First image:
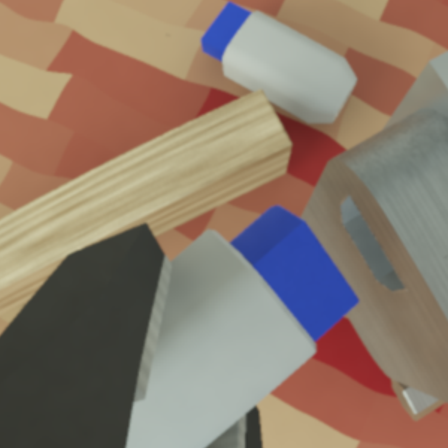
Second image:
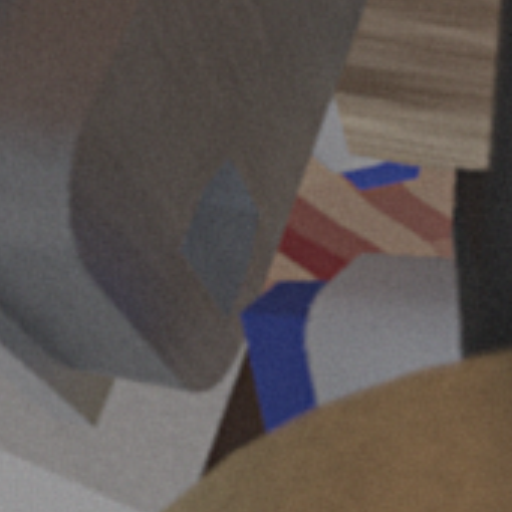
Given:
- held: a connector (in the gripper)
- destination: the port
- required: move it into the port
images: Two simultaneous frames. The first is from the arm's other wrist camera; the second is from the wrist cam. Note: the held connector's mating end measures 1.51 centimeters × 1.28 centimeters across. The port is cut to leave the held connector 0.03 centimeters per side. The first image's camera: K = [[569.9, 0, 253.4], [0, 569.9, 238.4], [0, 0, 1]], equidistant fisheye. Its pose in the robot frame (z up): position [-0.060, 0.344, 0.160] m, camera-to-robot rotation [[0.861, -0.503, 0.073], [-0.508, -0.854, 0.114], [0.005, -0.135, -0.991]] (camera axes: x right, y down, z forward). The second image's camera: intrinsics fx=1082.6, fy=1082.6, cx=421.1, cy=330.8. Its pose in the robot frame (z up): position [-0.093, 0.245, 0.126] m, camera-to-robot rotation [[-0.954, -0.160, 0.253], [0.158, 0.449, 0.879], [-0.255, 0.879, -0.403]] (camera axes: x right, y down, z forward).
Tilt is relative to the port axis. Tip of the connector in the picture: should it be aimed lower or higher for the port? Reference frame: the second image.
higher

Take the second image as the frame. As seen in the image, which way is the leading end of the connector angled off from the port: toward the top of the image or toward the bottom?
bottom

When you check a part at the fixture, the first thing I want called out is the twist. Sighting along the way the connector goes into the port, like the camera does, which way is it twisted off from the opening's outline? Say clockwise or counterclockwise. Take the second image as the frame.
clockwise

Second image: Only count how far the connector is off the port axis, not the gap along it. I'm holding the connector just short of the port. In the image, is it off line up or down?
down

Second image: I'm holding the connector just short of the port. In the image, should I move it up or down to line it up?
up

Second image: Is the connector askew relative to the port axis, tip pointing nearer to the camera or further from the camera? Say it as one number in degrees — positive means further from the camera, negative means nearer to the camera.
10

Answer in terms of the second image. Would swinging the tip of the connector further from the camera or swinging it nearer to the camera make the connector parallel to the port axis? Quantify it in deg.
Nearer, 10°

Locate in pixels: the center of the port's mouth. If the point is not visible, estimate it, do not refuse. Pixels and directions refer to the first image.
(368, 247)

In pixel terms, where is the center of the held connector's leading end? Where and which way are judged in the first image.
(311, 246)

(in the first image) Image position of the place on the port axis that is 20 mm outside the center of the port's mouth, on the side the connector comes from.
(257, 313)

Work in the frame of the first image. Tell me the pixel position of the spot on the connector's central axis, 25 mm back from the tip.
(171, 368)

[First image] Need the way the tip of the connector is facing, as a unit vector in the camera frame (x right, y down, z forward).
[0.75, -0.65, 0.10]

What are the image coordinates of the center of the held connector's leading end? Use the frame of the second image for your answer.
(283, 348)

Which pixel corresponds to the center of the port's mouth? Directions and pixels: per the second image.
(225, 235)

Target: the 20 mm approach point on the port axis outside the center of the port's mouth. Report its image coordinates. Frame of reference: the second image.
(394, 260)

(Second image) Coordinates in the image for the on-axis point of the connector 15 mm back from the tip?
(407, 360)

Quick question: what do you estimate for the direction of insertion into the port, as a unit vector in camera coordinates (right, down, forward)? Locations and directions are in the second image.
[-0.95, -0.16, 0.25]

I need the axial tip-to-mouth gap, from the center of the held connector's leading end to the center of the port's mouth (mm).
9 mm

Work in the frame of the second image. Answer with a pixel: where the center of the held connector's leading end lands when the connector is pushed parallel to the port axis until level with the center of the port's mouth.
(206, 334)

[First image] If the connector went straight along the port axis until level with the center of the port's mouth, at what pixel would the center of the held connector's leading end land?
(368, 212)

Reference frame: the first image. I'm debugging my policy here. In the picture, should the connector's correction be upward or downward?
Downward

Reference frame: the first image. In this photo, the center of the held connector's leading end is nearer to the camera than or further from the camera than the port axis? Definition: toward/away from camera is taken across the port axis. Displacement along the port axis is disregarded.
Nearer

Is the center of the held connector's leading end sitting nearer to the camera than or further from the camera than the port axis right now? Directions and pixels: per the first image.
Nearer
